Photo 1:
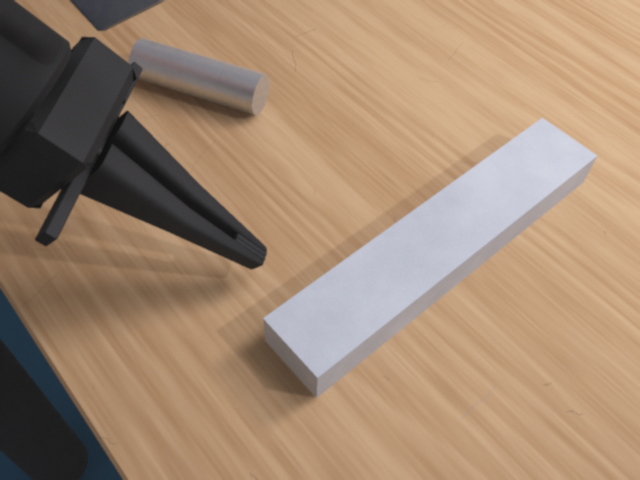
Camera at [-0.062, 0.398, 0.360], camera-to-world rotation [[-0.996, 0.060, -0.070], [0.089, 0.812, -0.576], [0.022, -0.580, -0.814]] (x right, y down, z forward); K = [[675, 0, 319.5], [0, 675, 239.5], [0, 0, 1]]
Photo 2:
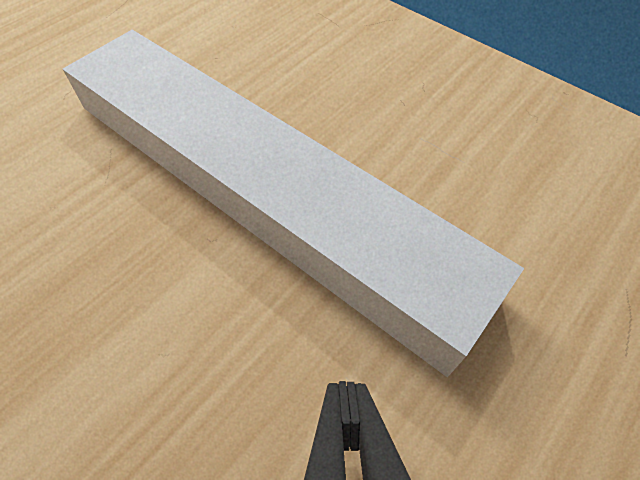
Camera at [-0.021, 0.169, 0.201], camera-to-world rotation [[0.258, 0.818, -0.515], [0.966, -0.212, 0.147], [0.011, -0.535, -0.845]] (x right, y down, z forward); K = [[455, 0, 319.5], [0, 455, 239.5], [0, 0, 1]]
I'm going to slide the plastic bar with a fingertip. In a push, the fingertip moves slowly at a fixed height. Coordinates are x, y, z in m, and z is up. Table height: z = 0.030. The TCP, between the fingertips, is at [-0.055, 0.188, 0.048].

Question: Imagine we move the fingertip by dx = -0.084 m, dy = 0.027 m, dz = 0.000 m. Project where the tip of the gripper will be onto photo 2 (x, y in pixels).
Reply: [350, 184]

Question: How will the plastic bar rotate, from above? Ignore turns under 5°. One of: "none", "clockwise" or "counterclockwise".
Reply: counterclockwise
